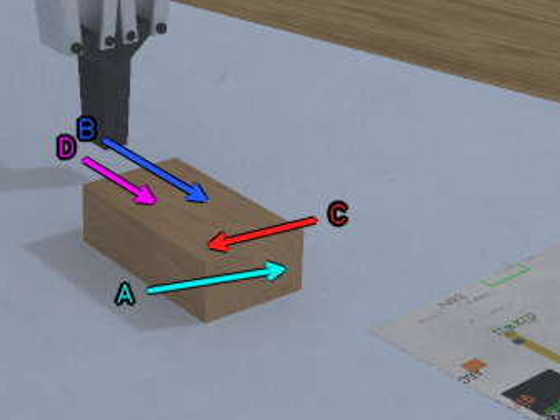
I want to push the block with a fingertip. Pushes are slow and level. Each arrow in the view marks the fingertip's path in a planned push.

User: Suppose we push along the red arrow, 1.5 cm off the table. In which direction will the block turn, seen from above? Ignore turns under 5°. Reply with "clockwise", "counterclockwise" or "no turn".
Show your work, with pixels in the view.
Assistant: The push goes from [314, 220] to [211, 245].
In the view, it goes mostly left.
The center of mass is at [189, 235]. Projected to the push's height, it's at [189, 228].
The push's line passes below the center of mass.
Pushing left, below the center of mass, turns it clockwise.
Answer: clockwise
